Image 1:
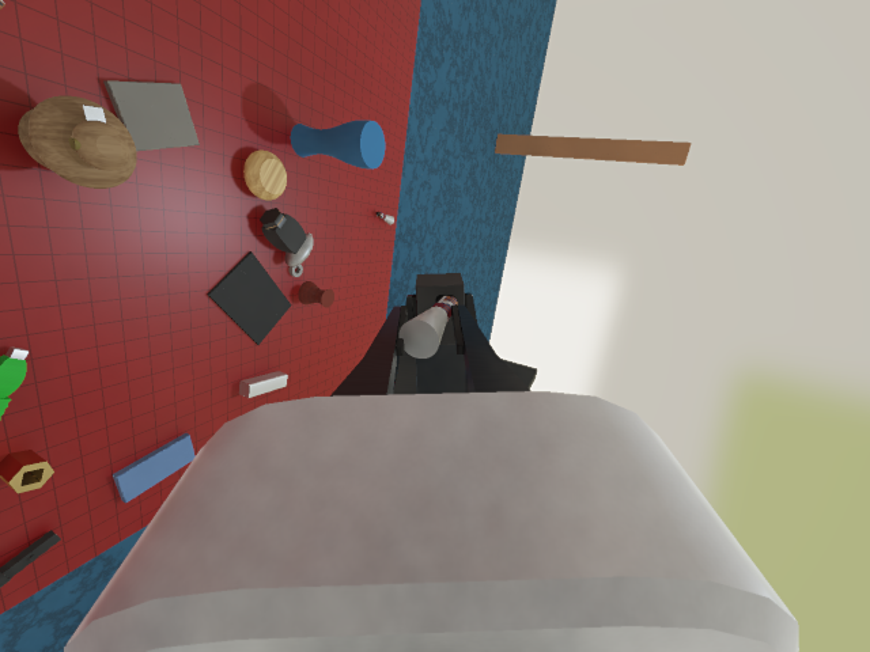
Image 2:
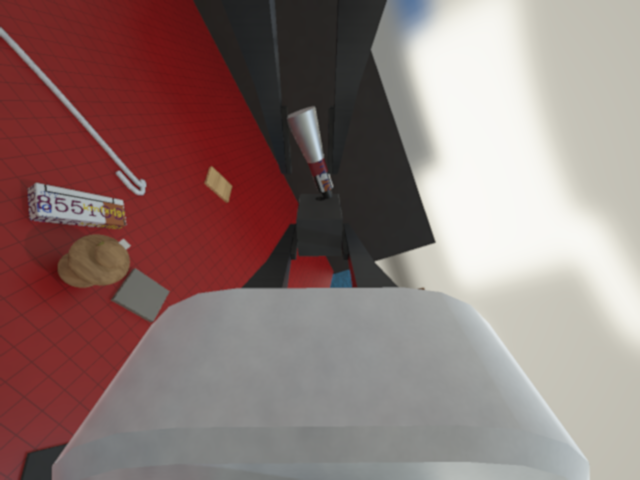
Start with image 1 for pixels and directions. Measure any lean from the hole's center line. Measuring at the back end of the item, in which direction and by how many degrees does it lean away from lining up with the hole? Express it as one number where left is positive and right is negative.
+17.9°
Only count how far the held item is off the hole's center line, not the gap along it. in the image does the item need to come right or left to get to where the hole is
left
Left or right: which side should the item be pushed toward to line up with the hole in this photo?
left
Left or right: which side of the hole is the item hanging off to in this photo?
right
